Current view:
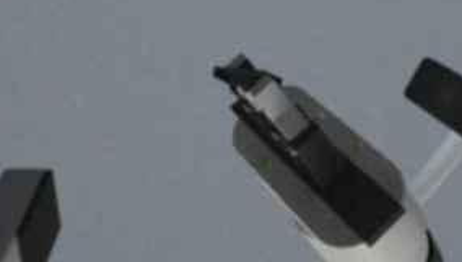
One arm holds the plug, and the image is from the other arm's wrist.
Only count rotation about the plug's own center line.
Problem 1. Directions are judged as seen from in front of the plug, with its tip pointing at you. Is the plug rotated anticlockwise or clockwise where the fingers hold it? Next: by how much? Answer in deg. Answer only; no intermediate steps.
10.3 degrees anticlockwise
